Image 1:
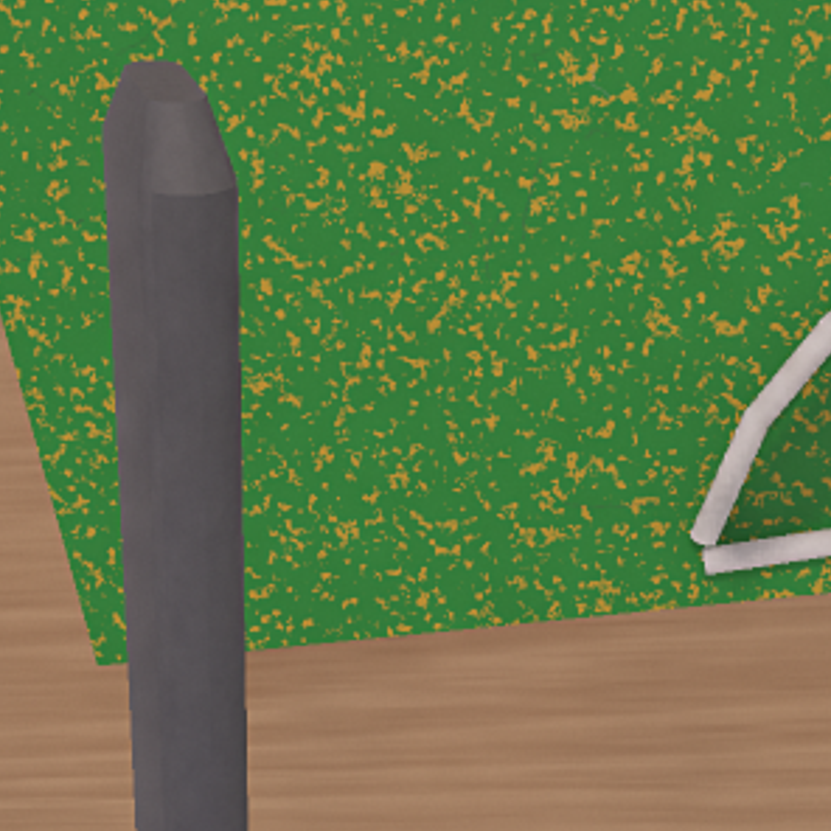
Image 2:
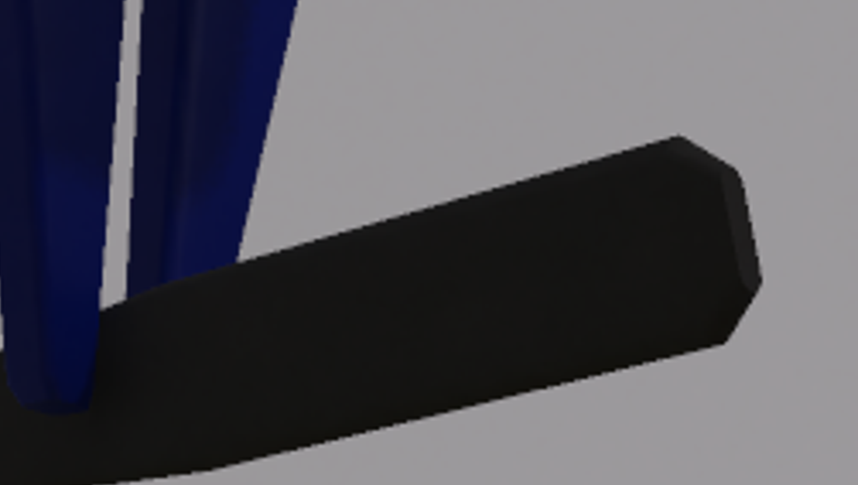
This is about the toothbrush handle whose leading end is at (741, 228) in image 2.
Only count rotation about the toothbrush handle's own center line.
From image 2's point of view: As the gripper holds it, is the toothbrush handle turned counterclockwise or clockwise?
counterclockwise
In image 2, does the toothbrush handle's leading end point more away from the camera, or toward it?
toward
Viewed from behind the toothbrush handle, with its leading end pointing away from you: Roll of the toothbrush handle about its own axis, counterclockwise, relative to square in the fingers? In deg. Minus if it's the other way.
-15.8
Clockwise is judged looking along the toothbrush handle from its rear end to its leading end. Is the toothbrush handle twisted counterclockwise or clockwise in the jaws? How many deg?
clockwise, 15.8°
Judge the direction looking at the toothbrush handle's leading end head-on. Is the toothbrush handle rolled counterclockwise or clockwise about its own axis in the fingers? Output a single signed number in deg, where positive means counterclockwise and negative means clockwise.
15.8
